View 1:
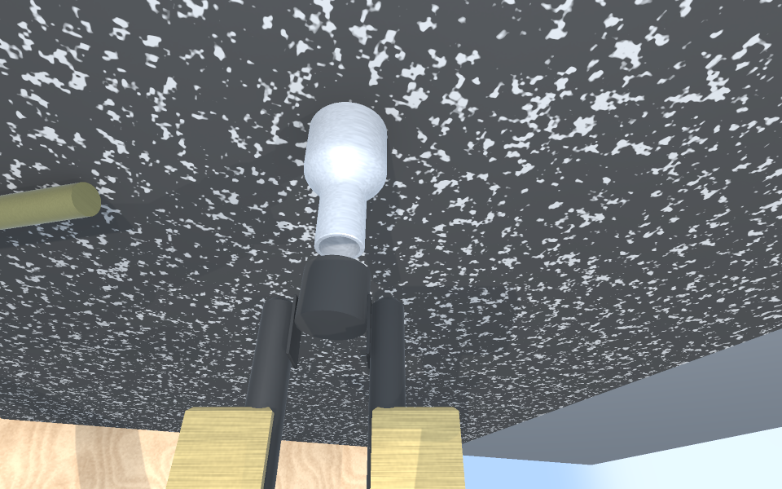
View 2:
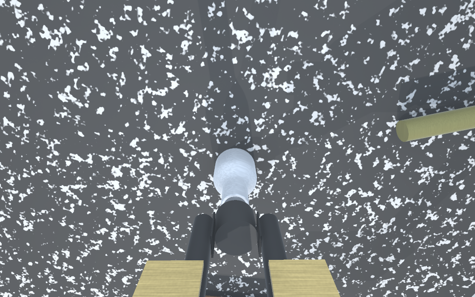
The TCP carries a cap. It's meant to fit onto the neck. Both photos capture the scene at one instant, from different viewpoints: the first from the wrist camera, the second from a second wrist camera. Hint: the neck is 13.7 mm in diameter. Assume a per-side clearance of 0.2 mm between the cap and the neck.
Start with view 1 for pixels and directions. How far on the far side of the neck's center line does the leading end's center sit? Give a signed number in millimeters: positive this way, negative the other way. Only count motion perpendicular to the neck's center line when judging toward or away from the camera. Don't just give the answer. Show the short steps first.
View 1: leading end at [337, 272], neck at [339, 248]
View 2: leading end at [234, 216], neck at [235, 206]
Let g be the gap along the axis, d the offset away from view 1's camera, and s the offset to the right in view 1
s ≈ 0.1 mm
In view 1 it looks 6.3 mm out along the axis: 0.83 g + 0.56 d = 6.3
In view 2 it looks 4.4 mm out along the axis: 0.55 g - 0.83 d - 0.11 s = 4.4
Solving: g = 7.7 mm, d = -0.2 mm
Answer: -0.2
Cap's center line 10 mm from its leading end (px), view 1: [333, 306]
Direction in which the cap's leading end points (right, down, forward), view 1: [0.05, -0.83, 0.56]
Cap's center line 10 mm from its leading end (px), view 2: [235, 230]
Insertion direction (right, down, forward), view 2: [-0.01, -0.36, 0.93]
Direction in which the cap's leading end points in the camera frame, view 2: [-0.06, -0.36, 0.93]
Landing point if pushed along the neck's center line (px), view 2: [234, 206]
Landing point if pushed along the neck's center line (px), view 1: [339, 248]
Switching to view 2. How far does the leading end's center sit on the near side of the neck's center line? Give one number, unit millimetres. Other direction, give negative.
-0.1
